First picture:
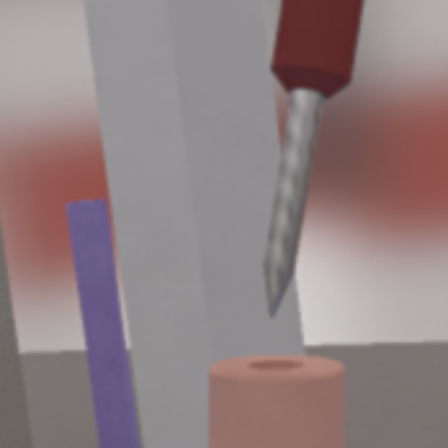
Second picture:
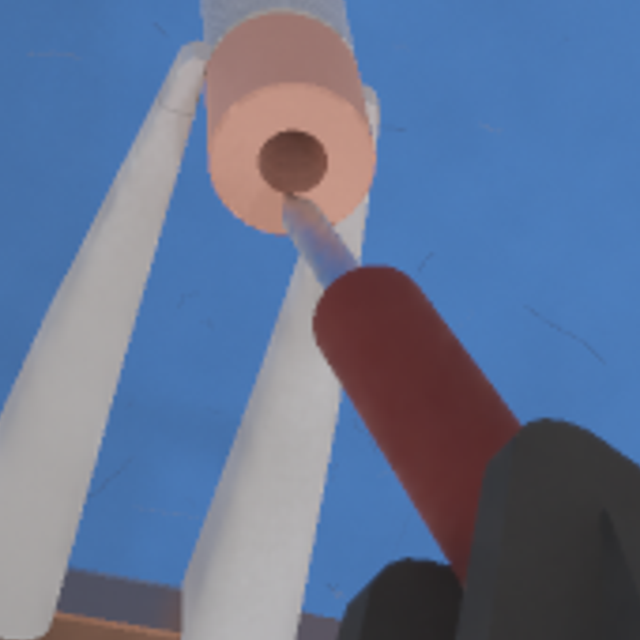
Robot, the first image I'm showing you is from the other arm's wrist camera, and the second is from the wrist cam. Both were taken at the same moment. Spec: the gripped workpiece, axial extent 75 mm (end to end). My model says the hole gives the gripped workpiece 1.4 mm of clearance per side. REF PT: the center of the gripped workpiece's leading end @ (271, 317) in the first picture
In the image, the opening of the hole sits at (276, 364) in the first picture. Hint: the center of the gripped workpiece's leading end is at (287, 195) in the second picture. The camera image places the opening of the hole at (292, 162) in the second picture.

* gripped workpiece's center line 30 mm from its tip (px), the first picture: (315, 49)
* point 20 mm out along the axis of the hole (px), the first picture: (275, 183)
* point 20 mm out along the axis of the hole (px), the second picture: (305, 260)
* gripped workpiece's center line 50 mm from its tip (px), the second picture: (461, 454)
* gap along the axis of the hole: 5.4 mm
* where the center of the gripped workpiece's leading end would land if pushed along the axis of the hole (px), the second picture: (284, 171)
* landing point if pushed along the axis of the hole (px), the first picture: (271, 366)

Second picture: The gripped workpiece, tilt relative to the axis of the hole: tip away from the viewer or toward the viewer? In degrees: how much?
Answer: away, 2.1°

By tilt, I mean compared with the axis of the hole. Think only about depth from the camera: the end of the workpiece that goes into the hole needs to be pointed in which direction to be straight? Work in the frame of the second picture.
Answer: Toward the camera

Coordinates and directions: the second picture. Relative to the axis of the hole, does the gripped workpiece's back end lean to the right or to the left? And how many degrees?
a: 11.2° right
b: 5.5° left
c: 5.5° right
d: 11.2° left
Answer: a

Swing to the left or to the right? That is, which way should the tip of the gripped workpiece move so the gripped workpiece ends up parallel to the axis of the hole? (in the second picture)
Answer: right

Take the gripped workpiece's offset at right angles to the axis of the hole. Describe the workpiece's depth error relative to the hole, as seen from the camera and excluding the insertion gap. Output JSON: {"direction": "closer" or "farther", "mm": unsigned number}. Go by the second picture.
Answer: {"direction": "farther", "mm": 0.7}

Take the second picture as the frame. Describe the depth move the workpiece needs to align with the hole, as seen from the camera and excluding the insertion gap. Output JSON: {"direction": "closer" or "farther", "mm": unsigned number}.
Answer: {"direction": "closer", "mm": 0.7}

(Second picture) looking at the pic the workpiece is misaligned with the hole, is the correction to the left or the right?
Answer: to the right

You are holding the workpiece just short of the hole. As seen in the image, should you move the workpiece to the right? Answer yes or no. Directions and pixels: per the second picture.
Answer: Yes
